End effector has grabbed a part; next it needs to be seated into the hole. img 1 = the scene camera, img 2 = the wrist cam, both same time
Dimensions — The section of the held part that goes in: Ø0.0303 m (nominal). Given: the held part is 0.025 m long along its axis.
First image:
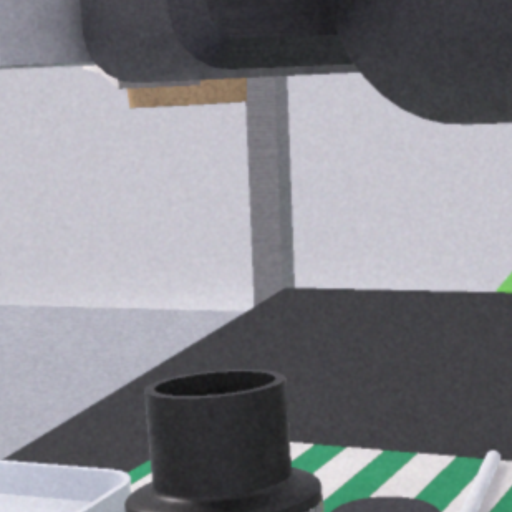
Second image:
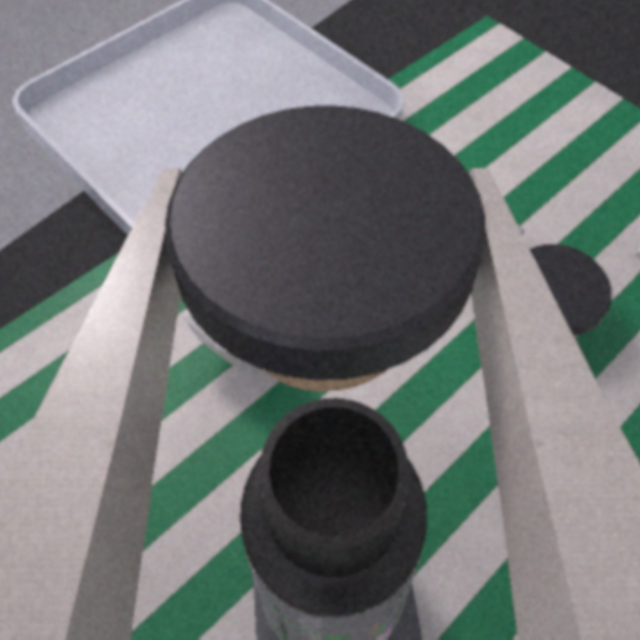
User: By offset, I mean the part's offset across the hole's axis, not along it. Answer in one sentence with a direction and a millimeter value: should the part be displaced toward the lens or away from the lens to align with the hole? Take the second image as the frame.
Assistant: It should be displaced 2 mm away from the lens.
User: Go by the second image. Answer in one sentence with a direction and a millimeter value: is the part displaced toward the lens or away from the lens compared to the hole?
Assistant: It is displaced 2 mm toward the lens.
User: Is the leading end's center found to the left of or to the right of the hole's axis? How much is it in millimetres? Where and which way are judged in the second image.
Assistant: left, 2 mm
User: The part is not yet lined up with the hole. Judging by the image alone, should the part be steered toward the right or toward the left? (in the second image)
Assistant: Toward the right
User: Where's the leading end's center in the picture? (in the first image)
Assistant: (188, 104)
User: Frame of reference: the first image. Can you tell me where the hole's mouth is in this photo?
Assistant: (215, 383)
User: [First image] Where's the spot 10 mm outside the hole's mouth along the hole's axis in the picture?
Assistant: (212, 344)
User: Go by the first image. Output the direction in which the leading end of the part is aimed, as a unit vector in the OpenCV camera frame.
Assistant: [0.06, 0.99, 0.11]
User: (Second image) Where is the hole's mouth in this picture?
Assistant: (334, 467)
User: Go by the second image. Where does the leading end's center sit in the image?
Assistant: (325, 308)
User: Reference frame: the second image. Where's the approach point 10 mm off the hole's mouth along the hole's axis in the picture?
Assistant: (334, 450)
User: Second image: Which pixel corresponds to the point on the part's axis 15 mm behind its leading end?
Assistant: (325, 249)
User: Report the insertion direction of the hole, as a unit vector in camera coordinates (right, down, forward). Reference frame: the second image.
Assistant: [0.00, 0.66, 0.75]
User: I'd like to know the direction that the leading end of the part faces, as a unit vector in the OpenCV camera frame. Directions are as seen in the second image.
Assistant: [0.00, 0.66, 0.75]
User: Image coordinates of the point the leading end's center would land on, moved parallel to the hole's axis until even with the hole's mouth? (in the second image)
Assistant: (327, 474)
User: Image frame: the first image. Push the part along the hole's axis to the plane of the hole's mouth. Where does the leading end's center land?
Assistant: (211, 385)
